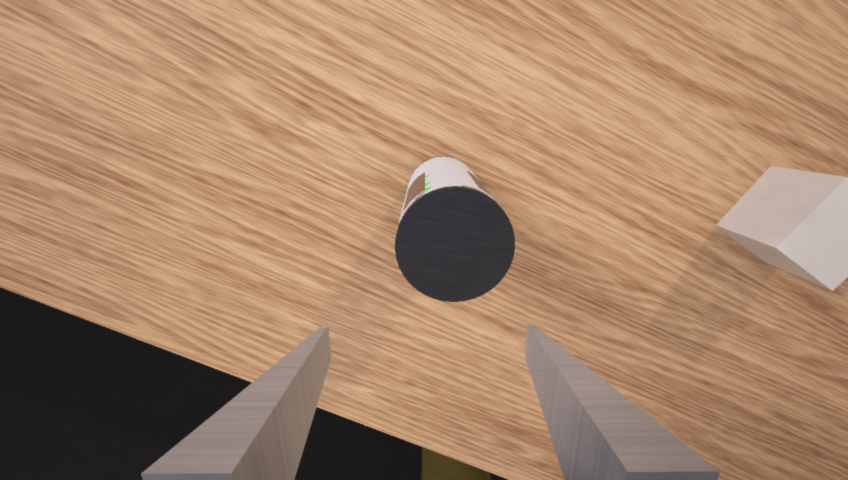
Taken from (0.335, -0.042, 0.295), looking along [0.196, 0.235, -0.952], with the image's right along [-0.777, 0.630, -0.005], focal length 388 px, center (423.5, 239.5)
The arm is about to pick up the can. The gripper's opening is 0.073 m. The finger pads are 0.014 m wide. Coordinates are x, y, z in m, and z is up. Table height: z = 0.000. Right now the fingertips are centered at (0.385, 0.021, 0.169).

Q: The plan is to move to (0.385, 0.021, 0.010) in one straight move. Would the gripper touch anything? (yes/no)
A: yes

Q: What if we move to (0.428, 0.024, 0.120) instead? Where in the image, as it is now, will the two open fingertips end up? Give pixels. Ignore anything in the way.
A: (296, 337) and (437, 336)

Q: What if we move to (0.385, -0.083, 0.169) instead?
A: (99, 113) and (334, 110)

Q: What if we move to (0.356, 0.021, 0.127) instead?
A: (397, 256) and (555, 254)

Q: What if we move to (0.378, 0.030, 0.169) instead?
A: (361, 347) and (556, 346)

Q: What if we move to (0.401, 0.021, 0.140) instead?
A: (319, 325) and (480, 324)

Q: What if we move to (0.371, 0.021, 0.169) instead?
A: (358, 319) and (558, 318)

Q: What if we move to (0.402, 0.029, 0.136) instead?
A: (332, 333) and (488, 332)

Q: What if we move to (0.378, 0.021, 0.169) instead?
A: (344, 331) and (541, 329)
